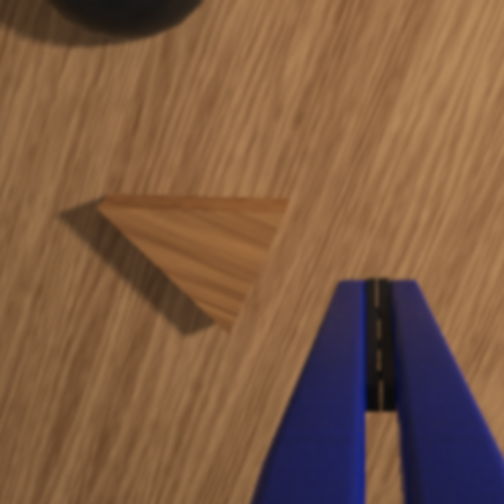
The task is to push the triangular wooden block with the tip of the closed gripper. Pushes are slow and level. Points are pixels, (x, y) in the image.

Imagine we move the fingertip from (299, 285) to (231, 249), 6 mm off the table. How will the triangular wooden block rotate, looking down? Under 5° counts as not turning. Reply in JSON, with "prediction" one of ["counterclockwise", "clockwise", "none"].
{"prediction": "none"}
